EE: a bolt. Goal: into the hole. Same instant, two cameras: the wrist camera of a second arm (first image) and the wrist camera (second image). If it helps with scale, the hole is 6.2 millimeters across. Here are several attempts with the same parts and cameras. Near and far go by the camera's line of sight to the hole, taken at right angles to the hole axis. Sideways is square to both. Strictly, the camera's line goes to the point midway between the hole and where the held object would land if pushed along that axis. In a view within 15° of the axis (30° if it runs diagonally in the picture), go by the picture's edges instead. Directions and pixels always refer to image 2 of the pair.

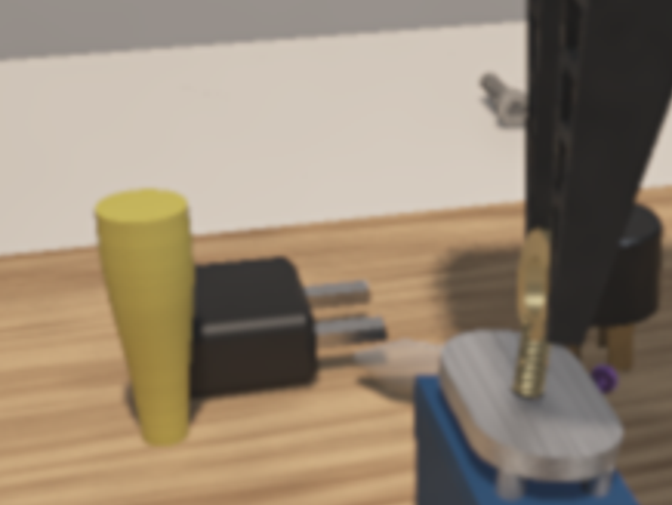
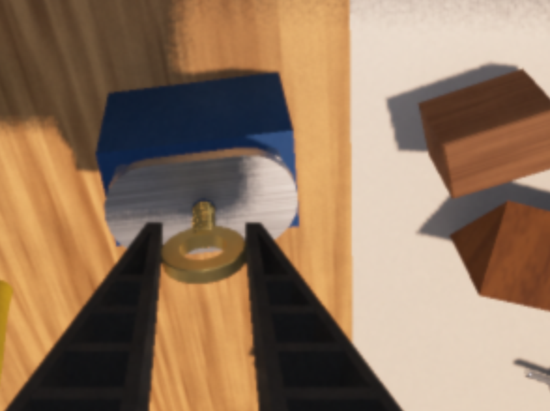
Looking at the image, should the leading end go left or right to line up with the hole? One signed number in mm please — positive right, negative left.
0.0

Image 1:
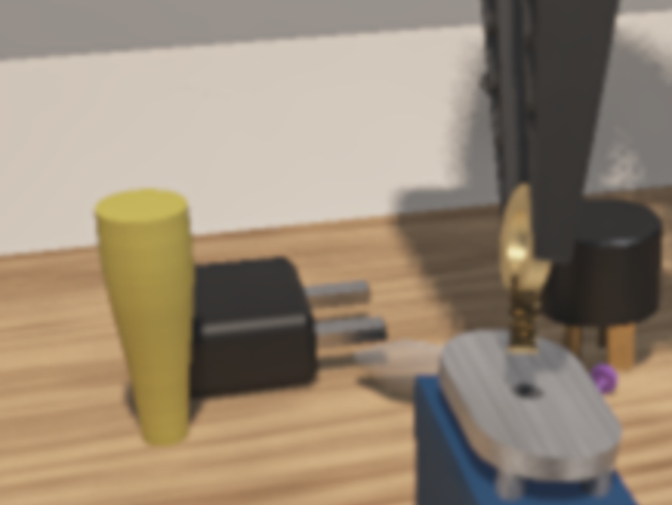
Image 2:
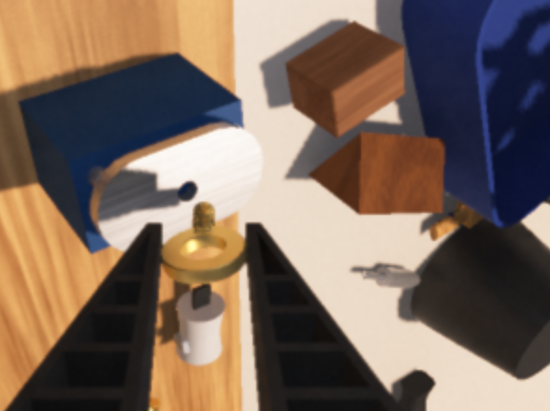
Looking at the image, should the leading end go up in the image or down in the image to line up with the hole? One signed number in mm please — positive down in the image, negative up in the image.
-1.4

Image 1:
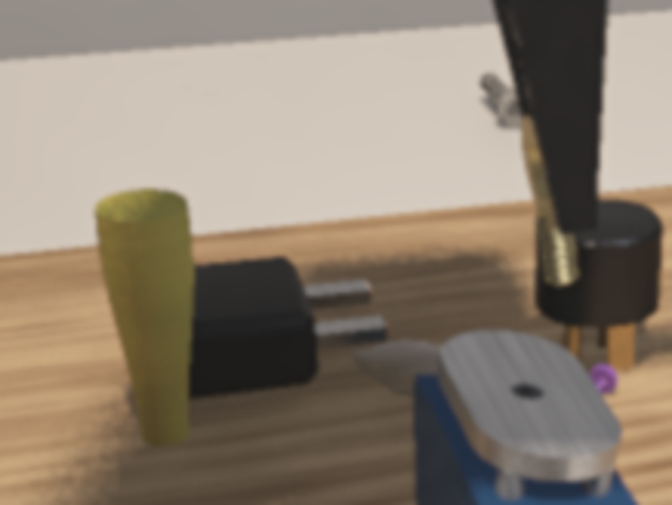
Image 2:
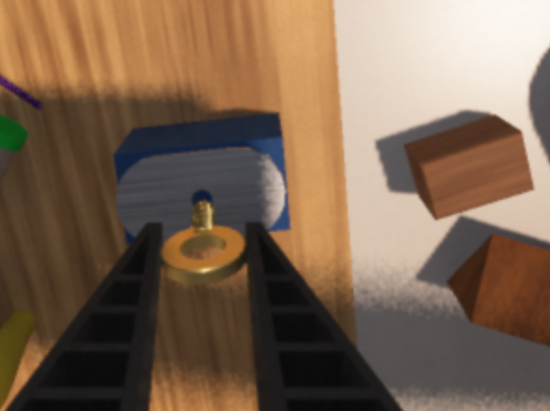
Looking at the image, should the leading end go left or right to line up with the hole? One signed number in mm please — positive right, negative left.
-2.6

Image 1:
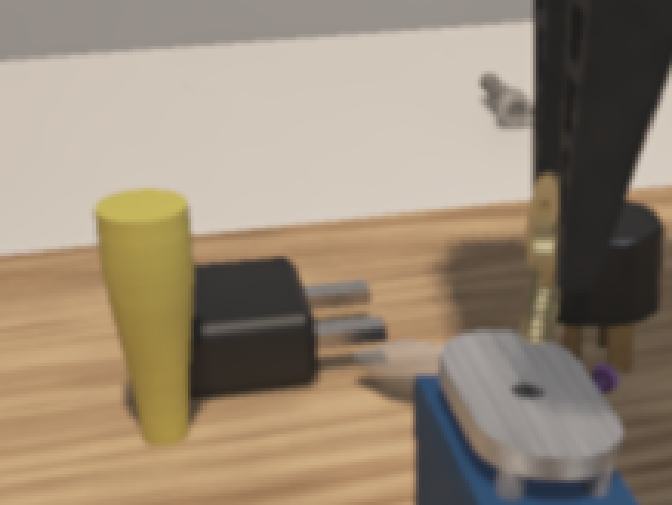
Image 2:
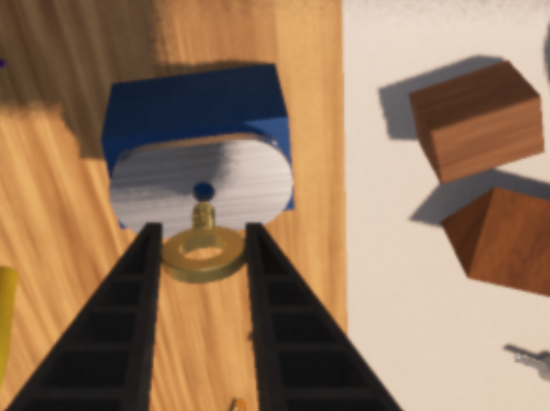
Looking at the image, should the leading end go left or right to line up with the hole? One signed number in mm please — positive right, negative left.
0.0
